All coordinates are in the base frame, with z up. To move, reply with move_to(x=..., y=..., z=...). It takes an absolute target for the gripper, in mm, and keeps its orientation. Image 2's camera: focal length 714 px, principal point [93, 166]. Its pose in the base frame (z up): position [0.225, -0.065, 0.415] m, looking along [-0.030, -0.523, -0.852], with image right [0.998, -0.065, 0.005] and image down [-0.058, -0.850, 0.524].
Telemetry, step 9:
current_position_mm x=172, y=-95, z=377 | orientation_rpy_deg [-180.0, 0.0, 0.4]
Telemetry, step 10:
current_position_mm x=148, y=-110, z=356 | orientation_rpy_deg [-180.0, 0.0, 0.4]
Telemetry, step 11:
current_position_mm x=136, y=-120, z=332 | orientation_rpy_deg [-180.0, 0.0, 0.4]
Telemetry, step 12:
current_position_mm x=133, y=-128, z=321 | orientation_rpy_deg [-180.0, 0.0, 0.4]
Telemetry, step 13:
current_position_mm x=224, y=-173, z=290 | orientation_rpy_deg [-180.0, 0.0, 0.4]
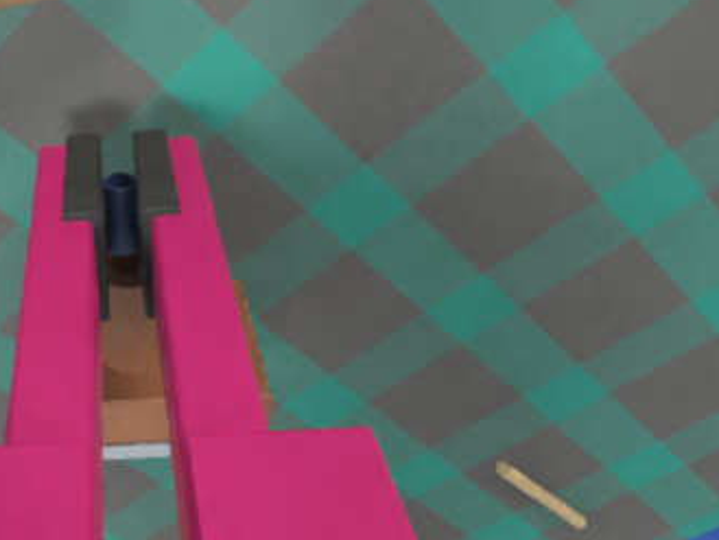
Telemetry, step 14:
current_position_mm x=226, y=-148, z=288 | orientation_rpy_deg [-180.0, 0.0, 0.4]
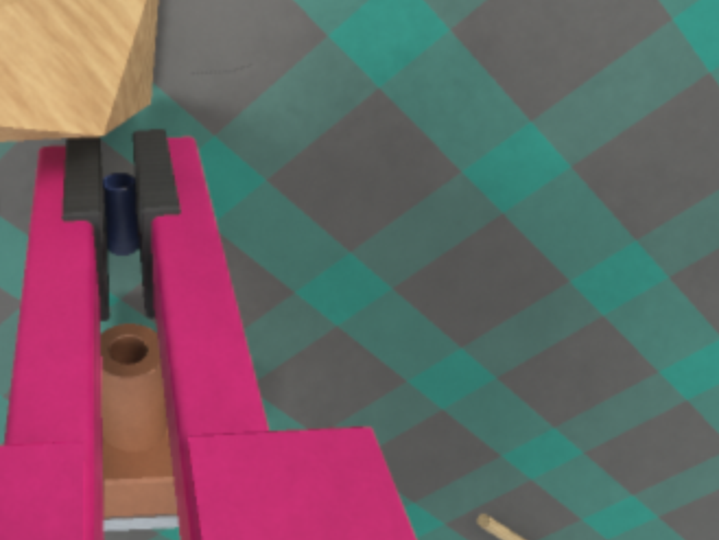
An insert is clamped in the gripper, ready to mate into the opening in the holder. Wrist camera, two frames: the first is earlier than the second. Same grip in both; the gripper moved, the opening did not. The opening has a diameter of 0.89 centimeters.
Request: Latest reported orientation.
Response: [-180.0, 0.0, 0.4]
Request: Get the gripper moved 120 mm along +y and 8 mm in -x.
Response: move_to(x=218, y=-28, z=288)
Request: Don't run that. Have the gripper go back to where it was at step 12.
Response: move_to(x=133, y=-128, z=321)
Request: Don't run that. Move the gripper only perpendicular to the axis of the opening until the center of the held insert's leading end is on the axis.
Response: move_to(x=226, y=-148, z=287)
